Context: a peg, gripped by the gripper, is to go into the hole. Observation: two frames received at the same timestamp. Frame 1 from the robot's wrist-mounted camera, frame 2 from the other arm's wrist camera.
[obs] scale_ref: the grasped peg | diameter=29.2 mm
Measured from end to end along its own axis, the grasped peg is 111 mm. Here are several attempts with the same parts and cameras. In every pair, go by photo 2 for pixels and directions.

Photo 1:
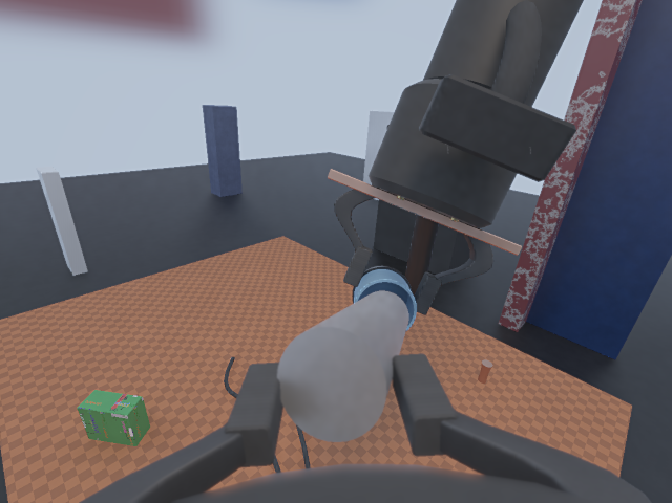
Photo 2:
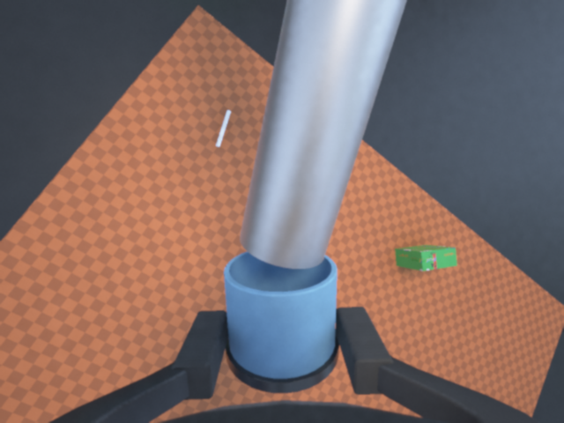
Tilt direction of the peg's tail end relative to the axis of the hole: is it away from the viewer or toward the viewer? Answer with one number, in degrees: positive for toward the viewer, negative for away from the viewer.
6

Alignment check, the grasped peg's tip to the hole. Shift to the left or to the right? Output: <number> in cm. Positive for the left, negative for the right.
0.1

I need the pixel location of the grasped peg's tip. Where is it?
(282, 244)

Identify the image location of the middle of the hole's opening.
(280, 265)

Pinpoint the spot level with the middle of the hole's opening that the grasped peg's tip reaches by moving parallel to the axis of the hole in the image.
(282, 263)

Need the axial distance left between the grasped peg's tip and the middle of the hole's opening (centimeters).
0.7

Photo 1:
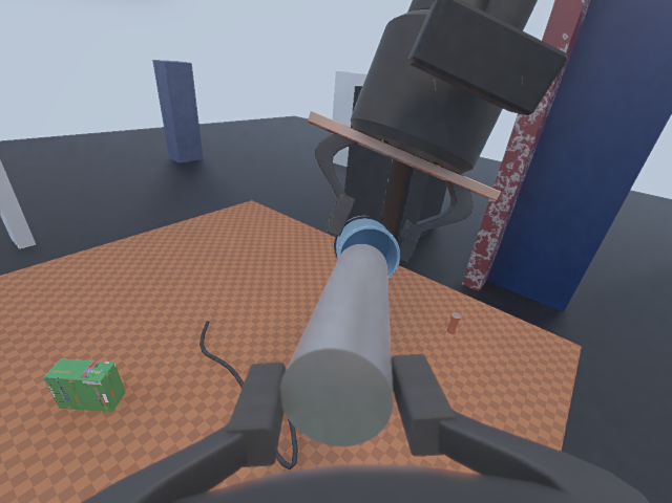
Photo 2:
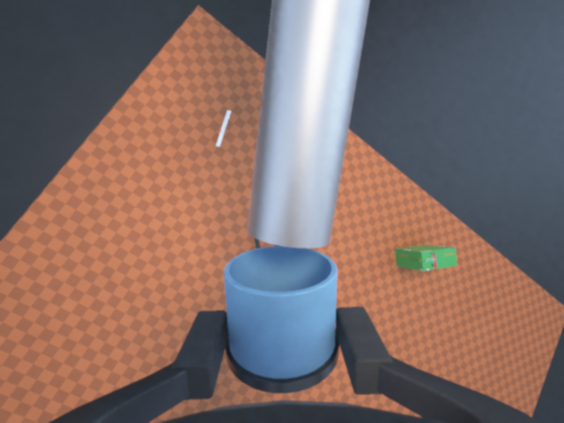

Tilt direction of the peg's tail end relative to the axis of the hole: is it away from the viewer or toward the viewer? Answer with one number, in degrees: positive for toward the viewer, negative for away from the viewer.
-4

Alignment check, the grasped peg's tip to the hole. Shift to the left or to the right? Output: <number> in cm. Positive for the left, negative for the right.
0.3

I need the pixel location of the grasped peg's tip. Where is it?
(288, 234)

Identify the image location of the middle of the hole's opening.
(280, 265)

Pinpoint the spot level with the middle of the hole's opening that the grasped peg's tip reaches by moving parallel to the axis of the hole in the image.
(288, 258)

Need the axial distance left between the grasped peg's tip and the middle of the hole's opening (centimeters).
0.9

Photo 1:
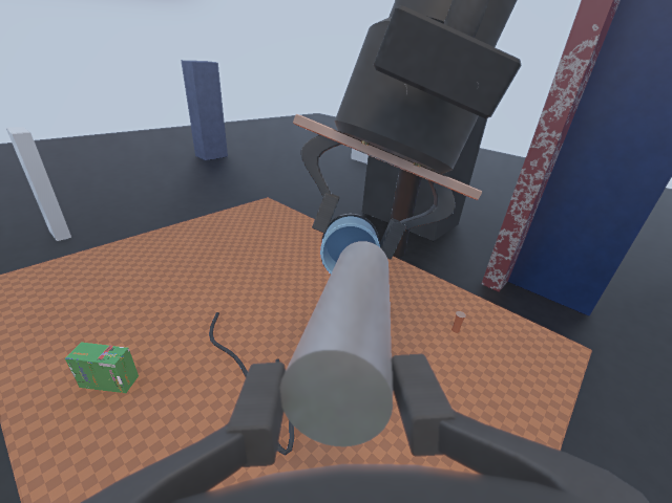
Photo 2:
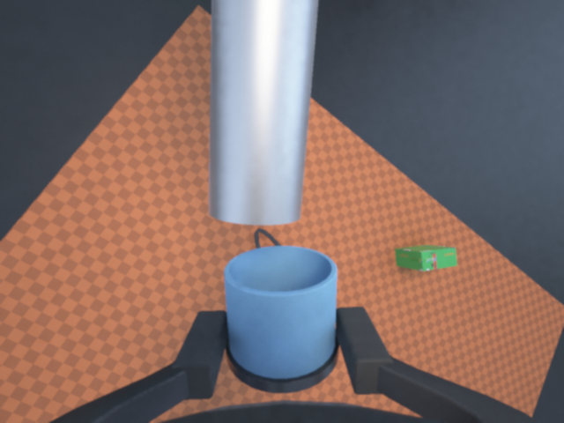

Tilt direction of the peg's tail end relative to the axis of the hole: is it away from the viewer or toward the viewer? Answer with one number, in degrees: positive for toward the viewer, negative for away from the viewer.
-2

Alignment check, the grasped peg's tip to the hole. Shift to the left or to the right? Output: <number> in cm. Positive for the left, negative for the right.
-0.8

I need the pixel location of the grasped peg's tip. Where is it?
(255, 213)

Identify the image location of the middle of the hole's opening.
(280, 265)

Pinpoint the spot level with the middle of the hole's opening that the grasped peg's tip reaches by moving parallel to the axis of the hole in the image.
(257, 266)

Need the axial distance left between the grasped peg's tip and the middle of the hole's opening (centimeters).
1.8

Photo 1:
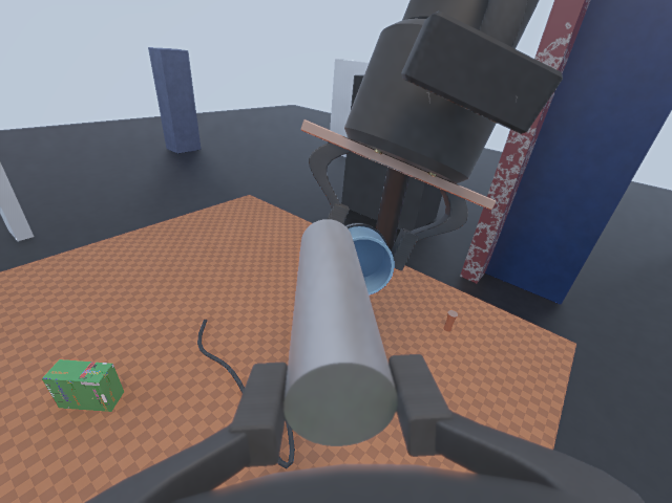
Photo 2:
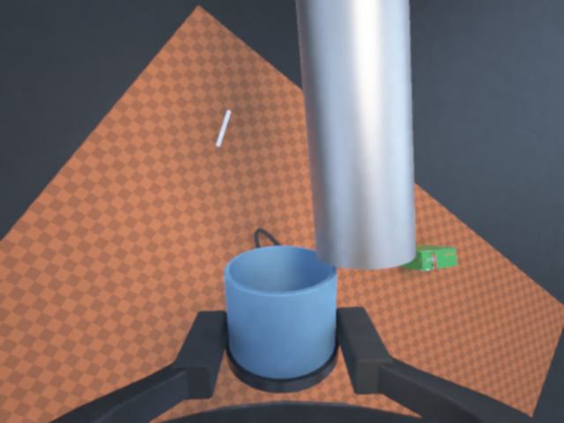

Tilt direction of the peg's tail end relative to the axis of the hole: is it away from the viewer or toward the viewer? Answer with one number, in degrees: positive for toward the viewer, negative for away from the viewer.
-5

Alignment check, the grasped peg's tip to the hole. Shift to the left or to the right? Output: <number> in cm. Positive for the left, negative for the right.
2.7

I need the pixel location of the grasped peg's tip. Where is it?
(363, 252)

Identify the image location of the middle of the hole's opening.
(280, 265)

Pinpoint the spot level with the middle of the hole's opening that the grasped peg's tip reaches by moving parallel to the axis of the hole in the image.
(362, 273)

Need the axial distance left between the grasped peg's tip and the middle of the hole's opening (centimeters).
0.7
